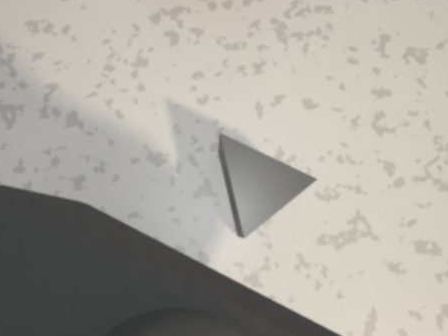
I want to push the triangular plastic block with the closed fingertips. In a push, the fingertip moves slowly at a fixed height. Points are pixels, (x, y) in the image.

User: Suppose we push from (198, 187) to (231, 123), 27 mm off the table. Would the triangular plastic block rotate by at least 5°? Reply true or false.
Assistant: true
